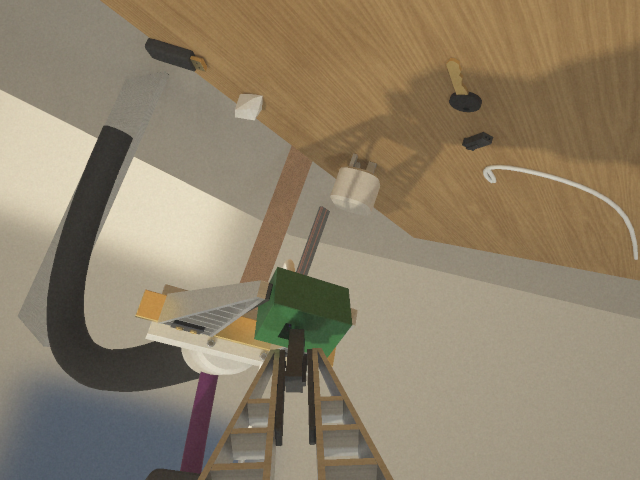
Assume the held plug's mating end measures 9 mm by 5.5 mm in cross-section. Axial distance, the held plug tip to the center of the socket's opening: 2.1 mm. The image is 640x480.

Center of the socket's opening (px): x=288, y=331
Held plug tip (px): x=297, y=335
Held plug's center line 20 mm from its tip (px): x=293, y=383
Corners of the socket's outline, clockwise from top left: x=285, y=322, x=300, y=326, x=291, y=340, x=277, y=337
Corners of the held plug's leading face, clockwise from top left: x=289, y=328, x=304, y=328, x=304, y=343, x=290, y=342
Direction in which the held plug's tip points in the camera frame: [0.04, -0.64, 0.77]
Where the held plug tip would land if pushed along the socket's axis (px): x=297, y=331

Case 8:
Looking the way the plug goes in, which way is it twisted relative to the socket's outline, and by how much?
Counterclockwise, 24°

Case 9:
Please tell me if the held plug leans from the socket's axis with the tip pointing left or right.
Right

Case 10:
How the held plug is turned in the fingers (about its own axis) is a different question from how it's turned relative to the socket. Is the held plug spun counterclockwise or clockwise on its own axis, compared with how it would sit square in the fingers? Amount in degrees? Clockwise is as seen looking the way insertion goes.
0°

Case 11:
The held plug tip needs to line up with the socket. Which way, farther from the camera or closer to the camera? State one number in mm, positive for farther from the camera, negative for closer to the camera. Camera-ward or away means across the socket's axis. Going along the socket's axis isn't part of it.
0.5

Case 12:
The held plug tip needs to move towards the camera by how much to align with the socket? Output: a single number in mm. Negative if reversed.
-0.5
